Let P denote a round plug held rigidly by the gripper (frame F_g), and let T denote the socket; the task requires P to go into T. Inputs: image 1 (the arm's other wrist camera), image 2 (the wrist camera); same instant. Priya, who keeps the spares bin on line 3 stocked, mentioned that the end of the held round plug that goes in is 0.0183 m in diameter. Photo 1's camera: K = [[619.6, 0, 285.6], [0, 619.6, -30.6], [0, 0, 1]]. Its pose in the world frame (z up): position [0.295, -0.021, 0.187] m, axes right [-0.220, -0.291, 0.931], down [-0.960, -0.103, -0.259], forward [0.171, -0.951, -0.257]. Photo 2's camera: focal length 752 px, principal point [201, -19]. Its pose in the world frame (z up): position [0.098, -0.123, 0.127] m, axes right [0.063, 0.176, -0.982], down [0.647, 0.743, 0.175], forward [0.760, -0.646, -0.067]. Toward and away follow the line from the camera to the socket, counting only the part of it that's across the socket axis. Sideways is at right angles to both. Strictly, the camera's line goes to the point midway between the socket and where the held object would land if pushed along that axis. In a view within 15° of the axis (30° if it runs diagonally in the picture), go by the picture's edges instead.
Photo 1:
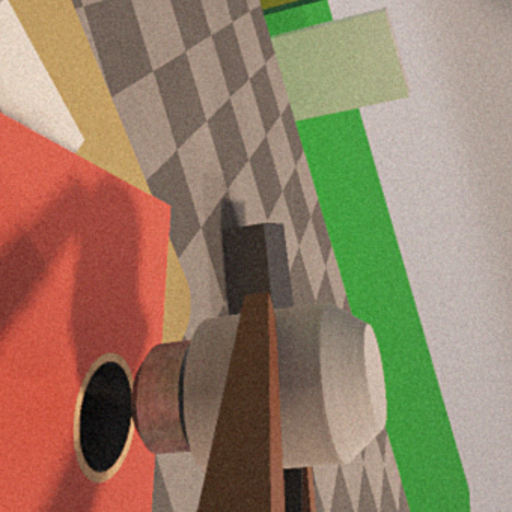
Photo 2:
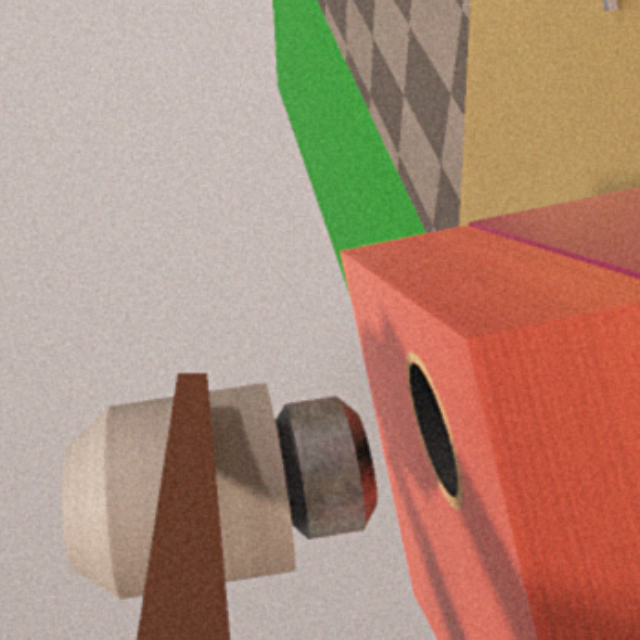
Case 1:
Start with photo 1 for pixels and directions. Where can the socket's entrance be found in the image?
[107, 414]
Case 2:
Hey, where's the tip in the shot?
[147, 397]
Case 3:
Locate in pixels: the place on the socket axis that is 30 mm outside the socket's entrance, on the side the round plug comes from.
[239, 402]
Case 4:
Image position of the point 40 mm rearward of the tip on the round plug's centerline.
[339, 378]
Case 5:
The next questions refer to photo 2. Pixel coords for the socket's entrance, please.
[432, 427]
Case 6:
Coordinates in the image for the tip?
[365, 457]
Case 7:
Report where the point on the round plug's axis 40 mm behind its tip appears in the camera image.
[115, 497]
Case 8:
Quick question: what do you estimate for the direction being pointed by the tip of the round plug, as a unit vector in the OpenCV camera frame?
[0.99, -0.12, 0.05]
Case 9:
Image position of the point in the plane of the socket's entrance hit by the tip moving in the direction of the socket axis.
[432, 442]
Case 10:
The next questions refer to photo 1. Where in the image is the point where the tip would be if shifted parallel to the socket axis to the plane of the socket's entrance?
[99, 402]
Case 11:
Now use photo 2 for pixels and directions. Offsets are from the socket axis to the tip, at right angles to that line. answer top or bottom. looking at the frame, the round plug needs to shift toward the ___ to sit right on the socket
top
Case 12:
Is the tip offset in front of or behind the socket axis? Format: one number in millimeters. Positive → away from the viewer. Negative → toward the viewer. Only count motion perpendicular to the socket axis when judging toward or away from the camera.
3
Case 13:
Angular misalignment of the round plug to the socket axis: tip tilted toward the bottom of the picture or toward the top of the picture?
Down
